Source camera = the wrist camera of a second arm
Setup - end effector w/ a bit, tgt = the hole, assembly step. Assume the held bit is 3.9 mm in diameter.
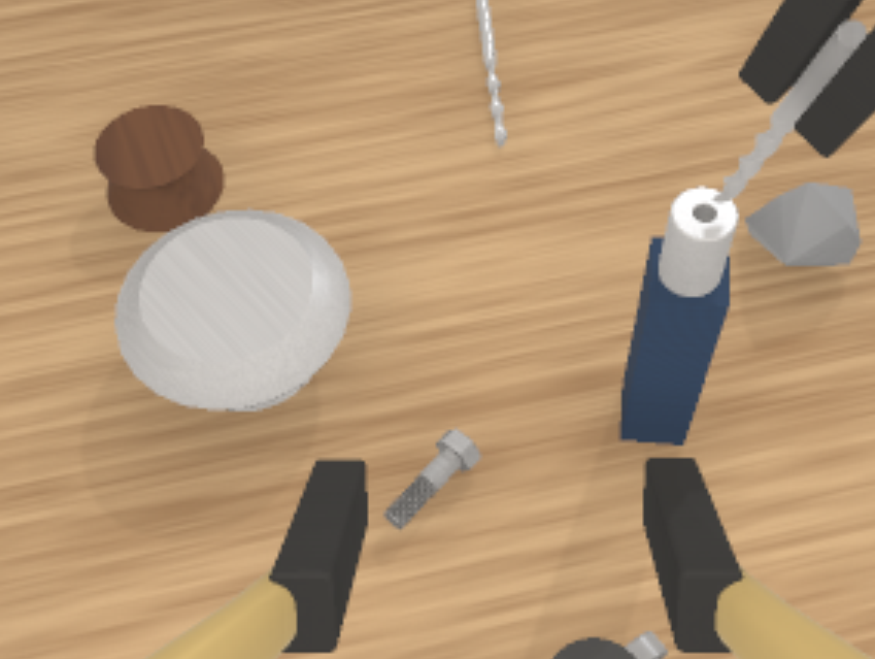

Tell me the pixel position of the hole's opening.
[704, 212]
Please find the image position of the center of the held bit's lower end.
[723, 197]
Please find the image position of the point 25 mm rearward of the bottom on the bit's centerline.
[764, 144]
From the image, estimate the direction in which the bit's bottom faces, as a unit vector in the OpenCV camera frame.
[-0.05, 0.17, 0.98]
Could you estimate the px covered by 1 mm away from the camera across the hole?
4.3
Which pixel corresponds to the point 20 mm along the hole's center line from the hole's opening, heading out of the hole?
[724, 137]
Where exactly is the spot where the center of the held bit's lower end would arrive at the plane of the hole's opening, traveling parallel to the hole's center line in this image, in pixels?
[719, 209]
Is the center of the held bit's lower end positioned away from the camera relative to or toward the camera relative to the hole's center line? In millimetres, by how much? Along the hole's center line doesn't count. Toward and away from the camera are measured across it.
Away, 1.5 mm
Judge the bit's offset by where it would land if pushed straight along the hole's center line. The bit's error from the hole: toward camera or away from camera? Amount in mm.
Away from camera, 1.5 mm.
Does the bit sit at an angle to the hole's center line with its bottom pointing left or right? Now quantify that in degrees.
Left, 9°
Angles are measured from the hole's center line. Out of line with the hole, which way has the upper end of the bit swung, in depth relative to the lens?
Toward the lens
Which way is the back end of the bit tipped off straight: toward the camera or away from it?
The back end is tipped toward the camera.
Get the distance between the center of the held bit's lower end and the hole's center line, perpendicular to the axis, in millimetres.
2.9 mm
